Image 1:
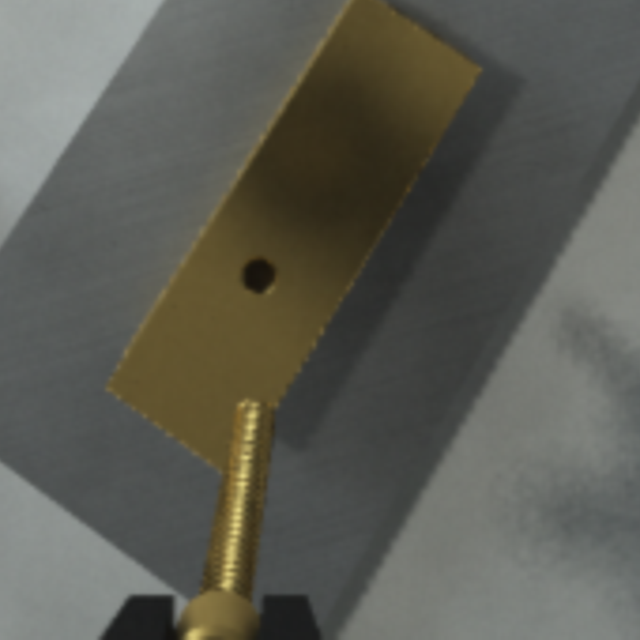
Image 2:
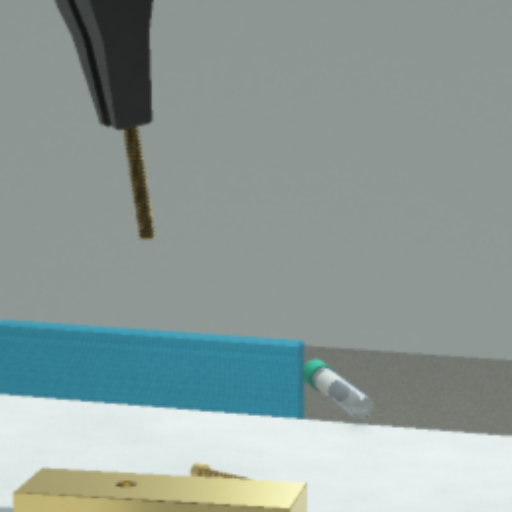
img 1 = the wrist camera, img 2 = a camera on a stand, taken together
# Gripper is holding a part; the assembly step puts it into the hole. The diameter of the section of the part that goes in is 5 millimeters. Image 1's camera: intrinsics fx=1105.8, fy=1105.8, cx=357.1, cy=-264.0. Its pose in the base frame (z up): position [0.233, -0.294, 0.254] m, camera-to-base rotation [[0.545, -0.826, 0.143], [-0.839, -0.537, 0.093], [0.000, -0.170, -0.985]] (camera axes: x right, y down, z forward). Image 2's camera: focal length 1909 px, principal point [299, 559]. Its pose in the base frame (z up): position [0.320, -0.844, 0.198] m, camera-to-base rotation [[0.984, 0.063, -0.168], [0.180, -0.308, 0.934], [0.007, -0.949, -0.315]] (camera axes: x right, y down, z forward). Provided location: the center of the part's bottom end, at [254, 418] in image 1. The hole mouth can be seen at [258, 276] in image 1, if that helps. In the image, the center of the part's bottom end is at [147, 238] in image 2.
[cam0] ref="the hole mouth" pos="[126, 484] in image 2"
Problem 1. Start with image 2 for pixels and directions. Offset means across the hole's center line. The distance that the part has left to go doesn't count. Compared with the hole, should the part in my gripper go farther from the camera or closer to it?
It should go farther from the camera.
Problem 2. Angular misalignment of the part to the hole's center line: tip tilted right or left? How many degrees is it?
8° right
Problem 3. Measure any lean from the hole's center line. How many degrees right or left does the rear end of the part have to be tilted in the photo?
8° right.
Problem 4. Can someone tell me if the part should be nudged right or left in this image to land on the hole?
It should be nudged left.
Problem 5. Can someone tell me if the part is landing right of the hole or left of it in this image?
It's landing right of it.
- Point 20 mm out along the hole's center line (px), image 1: [247, 314]
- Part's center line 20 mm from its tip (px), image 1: [235, 537]
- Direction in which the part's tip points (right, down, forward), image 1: [0.00, 0.03, 1.00]
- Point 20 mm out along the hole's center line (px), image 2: [124, 419]
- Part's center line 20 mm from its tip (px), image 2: [136, 168]
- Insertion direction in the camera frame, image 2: [-0.01, 0.95, 0.31]
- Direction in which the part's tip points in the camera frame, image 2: [0.12, 0.92, 0.36]
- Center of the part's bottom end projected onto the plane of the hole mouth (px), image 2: [152, 487]
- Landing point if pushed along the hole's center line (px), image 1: [291, 240]
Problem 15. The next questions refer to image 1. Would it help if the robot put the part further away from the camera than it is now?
Yes
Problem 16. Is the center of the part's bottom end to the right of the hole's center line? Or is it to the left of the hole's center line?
Right
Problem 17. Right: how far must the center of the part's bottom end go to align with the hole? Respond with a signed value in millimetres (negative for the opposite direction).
-4.3
